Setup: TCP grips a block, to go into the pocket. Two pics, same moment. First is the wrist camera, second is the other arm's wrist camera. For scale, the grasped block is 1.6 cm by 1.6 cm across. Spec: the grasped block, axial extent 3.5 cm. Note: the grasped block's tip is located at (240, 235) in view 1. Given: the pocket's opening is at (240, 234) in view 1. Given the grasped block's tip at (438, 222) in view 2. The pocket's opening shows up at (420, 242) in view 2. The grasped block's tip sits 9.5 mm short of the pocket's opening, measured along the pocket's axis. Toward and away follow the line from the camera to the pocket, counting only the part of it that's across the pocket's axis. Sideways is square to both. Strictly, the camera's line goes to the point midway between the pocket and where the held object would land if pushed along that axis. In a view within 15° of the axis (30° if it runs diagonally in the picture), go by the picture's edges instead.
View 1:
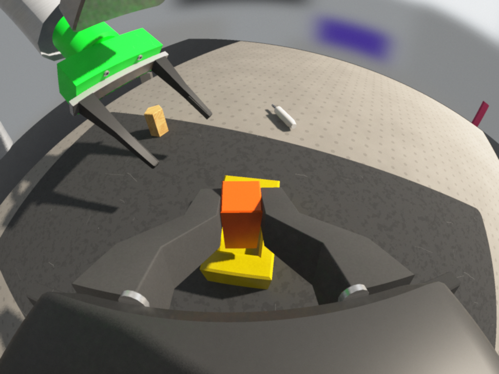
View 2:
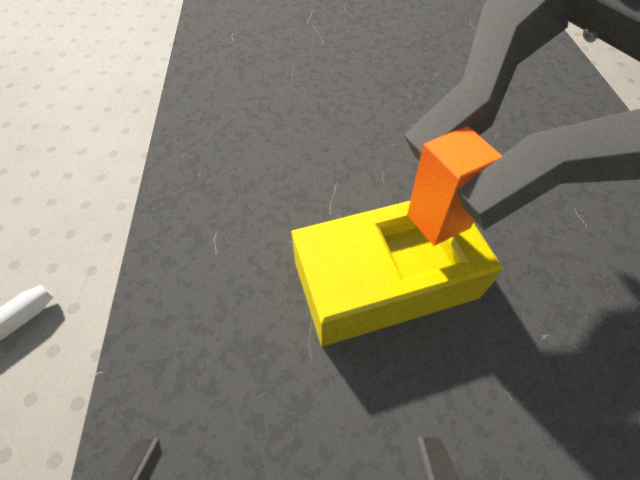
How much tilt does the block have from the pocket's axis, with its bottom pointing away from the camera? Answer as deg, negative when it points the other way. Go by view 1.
-1

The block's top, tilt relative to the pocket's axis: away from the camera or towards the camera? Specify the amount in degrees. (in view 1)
Away, 1°

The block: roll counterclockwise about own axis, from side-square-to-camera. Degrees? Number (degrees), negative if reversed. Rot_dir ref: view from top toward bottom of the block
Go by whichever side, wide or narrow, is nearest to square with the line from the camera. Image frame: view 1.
+2

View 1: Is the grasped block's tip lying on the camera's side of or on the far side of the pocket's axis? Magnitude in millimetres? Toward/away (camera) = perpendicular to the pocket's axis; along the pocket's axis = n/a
Camera's side, 5 mm

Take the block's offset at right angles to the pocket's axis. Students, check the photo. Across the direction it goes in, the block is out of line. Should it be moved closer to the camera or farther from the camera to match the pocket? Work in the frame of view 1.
Farther

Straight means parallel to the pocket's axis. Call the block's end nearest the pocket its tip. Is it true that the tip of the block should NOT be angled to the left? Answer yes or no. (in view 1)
yes

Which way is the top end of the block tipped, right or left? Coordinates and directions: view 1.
It's tipped right.

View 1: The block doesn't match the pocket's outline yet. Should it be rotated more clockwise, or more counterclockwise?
It should be rotated more clockwise.

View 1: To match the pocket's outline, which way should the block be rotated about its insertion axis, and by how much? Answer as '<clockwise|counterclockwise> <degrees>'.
clockwise 10
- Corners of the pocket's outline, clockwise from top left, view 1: (225, 214), (262, 219), (258, 255), (217, 249)
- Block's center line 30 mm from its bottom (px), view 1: (241, 201)
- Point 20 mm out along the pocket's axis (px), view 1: (239, 216)
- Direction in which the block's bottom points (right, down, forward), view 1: [-0.03, 0.64, 0.77]
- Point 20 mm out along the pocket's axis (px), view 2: (433, 210)
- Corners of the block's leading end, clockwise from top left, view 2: (408, 215), (442, 200), (468, 228), (433, 245)
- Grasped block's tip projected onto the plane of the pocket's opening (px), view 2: (431, 236)
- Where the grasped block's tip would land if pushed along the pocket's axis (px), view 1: (241, 242)
